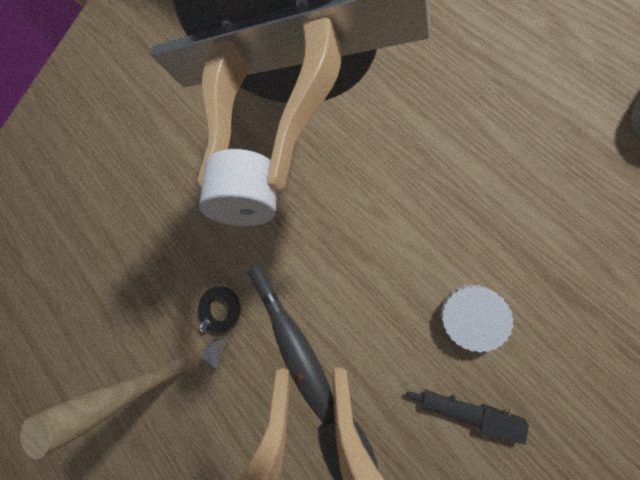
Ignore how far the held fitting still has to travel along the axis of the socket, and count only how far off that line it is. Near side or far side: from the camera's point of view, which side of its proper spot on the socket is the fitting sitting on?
Near side

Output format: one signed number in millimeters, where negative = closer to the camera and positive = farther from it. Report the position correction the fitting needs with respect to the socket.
6.0

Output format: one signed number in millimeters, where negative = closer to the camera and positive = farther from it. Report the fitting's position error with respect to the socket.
-6.0

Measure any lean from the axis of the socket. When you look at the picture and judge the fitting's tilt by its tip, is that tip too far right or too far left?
The tip is too far left.

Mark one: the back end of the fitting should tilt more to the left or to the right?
left

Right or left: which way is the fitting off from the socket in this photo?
It's off to the right.
